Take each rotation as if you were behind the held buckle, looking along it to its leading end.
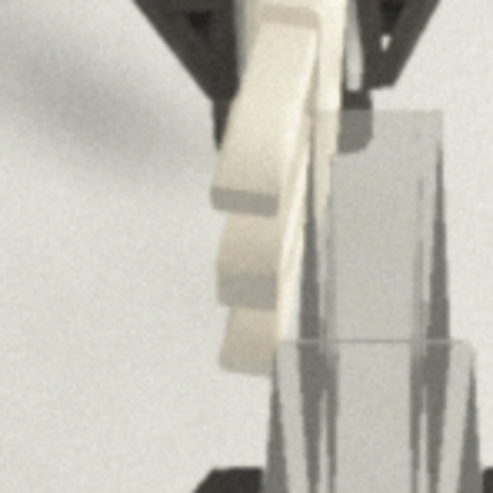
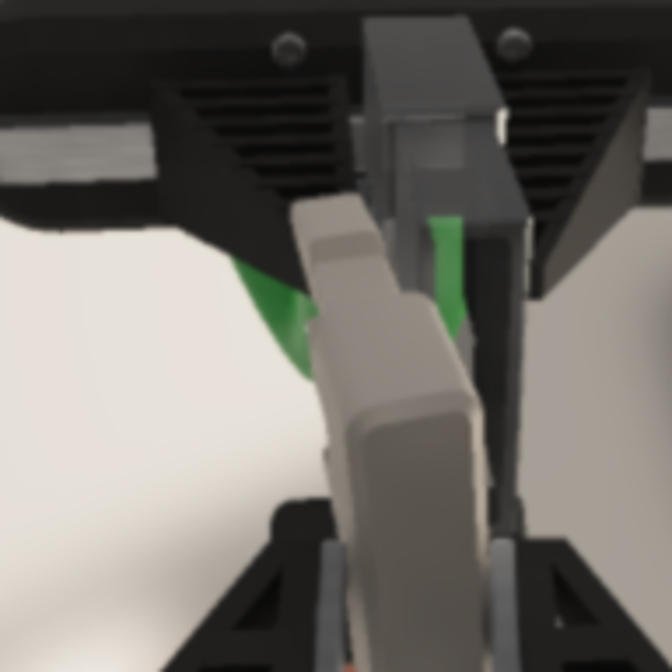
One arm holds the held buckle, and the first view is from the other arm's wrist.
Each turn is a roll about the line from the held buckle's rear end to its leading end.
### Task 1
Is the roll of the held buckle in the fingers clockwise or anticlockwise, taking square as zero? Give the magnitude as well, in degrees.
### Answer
3.7° anticlockwise

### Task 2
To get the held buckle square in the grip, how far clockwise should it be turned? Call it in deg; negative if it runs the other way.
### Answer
3.7
